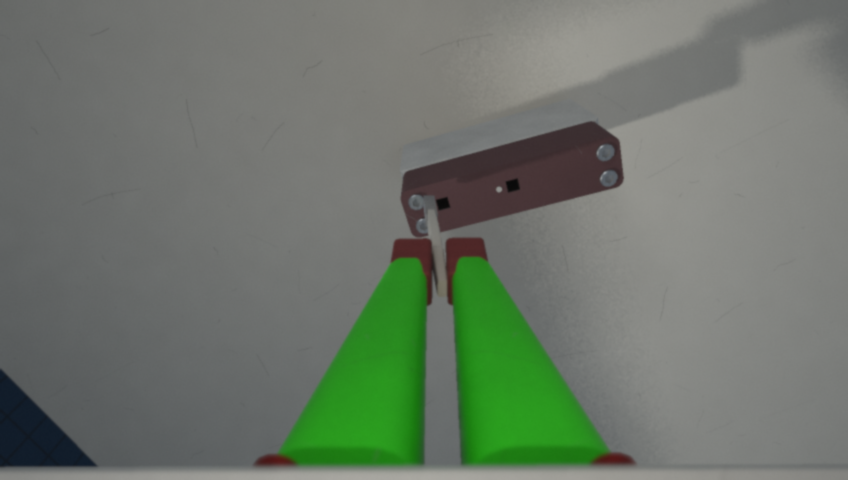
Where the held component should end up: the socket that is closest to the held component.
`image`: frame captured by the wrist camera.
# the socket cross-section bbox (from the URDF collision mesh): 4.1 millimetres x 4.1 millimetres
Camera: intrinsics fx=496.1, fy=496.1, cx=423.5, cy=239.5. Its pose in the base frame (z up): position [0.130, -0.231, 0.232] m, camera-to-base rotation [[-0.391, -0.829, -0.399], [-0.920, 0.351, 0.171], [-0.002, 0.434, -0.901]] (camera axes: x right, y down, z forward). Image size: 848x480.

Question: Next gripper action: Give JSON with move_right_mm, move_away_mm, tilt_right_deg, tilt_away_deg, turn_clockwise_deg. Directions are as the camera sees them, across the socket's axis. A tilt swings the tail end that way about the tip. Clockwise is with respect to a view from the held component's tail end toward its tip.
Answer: {"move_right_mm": 4.9, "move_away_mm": 5.9, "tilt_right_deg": -3, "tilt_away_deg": 0, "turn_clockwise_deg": -17}
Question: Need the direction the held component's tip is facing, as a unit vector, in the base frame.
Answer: [0.01, 0.05, -1.00]
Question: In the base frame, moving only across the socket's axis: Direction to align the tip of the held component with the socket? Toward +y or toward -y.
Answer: -y
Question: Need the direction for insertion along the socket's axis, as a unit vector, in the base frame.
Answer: [0.00, 0.00, -1.00]
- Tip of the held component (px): (428, 200)
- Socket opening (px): (443, 203)
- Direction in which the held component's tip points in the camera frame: [-0.05, -0.43, 0.90]
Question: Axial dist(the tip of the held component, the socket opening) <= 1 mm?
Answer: No
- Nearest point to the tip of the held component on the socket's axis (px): (444, 215)
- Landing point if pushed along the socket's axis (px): (428, 189)
